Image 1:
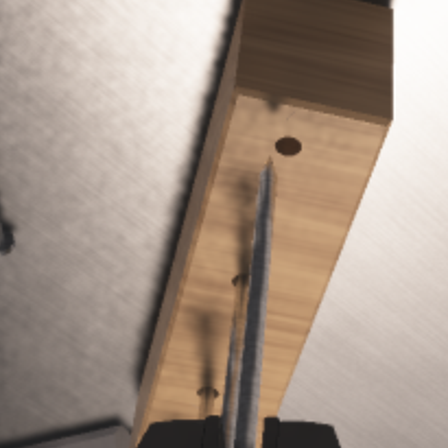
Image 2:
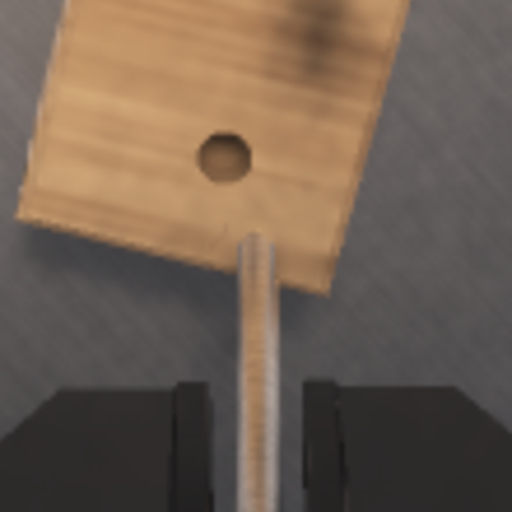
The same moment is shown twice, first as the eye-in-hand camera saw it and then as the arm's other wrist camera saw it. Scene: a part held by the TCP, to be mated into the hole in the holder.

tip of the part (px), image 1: (269, 157)
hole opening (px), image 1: (288, 146)
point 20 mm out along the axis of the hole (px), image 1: (277, 266)
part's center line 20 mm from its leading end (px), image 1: (258, 288)
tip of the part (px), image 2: (255, 233)
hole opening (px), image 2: (224, 158)
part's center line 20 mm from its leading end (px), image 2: (257, 353)
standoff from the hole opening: 5.1 mm
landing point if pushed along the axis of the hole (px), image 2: (255, 203)
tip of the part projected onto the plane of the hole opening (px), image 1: (272, 129)
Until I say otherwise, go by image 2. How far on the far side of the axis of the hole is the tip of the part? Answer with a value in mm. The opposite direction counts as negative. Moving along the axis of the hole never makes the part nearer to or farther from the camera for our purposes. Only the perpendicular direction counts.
3.0
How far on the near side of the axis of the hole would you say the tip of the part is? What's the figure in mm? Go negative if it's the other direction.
-3.0
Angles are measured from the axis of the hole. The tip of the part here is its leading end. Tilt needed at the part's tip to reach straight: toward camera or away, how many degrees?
Toward, 3°
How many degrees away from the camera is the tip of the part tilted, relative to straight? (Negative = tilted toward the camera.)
3°
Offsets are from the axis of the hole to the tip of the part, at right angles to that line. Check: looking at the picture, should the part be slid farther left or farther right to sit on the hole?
Farther left
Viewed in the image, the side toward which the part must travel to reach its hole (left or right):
Left
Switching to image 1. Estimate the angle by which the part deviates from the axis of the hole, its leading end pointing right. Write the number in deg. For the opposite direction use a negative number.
0
